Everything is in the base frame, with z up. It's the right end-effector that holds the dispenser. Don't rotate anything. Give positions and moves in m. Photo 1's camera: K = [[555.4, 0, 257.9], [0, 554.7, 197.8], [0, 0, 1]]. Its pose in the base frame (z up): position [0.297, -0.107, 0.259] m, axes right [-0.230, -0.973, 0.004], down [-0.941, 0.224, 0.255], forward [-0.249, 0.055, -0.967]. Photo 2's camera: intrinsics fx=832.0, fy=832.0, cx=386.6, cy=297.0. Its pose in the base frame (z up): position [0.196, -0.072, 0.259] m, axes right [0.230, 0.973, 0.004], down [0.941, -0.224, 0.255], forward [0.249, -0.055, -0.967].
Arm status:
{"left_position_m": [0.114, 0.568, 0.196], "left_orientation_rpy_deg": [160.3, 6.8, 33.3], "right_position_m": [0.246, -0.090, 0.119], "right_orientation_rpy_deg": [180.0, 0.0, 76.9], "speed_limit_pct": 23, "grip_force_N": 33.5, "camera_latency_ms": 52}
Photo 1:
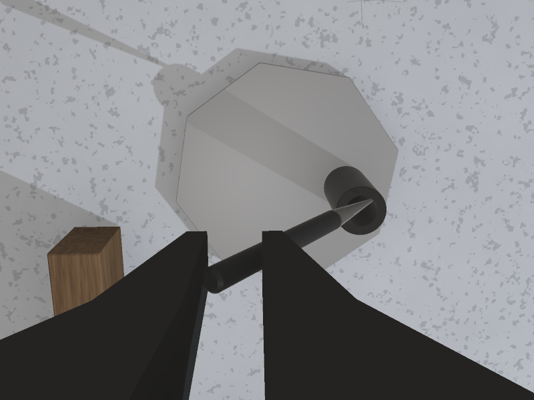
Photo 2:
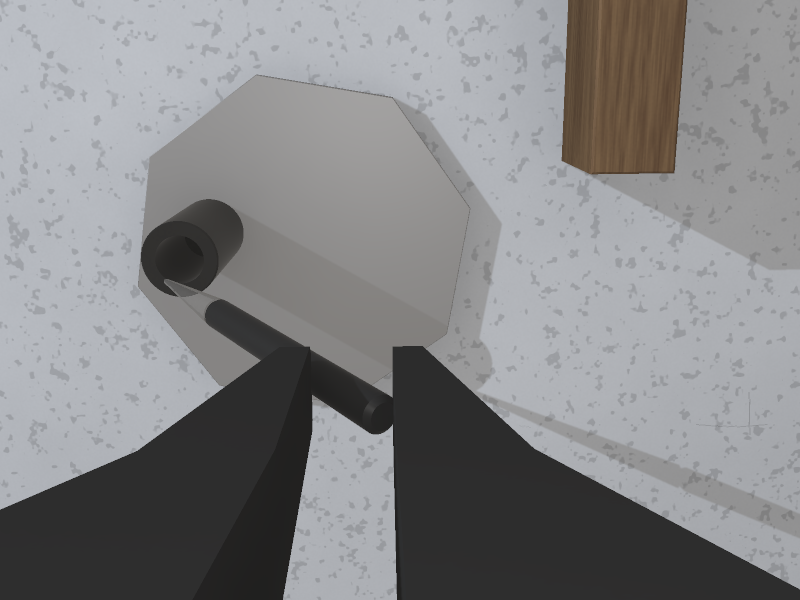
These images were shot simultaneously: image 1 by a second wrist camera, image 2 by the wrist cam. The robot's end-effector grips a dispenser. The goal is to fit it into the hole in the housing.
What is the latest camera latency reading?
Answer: 52 ms
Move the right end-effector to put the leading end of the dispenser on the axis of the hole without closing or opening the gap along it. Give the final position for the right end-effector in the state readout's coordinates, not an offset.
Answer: [0.242, -0.086, 0.119]
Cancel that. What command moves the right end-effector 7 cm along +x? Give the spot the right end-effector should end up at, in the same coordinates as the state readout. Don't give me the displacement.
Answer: [0.316, -0.090, 0.119]
